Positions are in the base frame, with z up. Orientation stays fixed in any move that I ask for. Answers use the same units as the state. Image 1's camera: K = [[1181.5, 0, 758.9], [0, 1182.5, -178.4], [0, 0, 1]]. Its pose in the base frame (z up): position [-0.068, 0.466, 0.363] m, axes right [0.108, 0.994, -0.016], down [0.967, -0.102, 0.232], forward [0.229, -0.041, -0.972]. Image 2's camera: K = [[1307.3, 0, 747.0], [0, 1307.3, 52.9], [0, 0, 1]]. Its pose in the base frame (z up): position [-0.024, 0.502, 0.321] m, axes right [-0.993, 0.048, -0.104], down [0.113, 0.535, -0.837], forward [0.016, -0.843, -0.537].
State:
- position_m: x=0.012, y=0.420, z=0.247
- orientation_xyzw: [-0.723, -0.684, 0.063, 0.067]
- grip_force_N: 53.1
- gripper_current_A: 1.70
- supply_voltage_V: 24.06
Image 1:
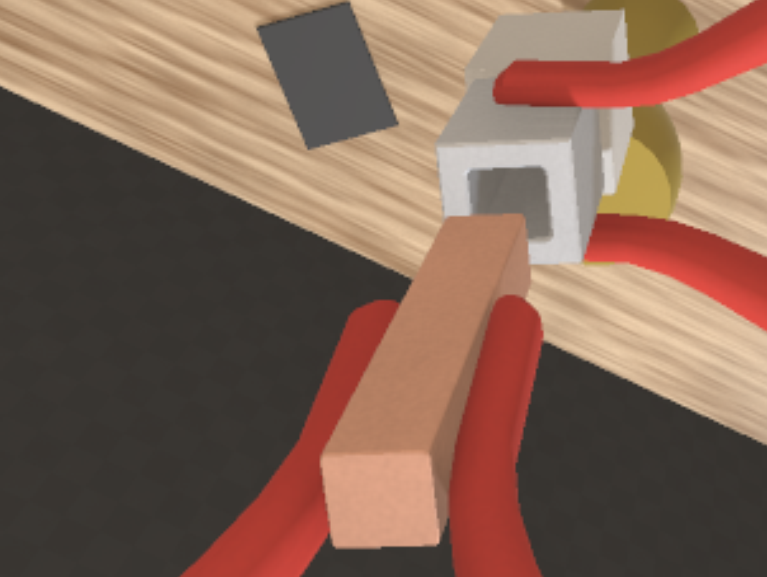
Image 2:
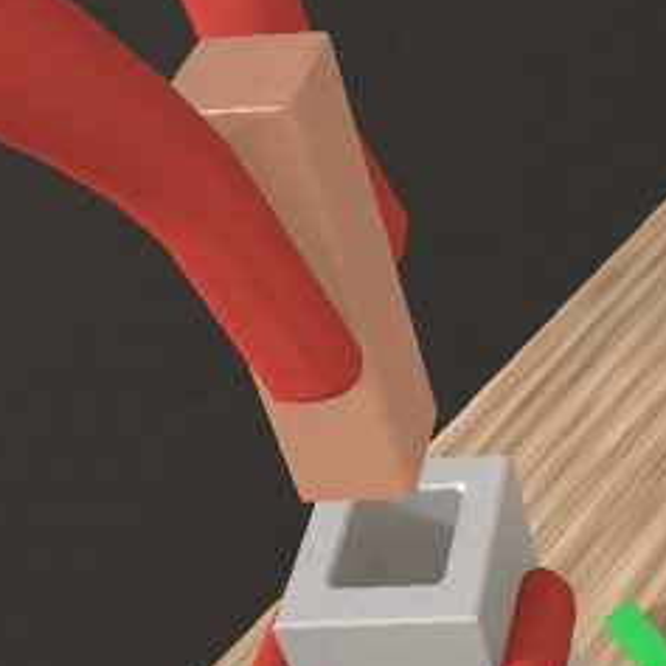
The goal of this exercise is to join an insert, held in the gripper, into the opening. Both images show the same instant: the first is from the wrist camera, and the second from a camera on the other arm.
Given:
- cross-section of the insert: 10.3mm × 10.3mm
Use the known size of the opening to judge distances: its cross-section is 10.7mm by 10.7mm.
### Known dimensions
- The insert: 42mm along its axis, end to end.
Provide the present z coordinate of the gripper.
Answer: 0.247

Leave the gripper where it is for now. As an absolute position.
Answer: x=0.012, y=0.420, z=0.247

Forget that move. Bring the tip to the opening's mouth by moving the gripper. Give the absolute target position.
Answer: x=0.012, y=0.420, z=0.236

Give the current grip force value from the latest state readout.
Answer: 53.1 N
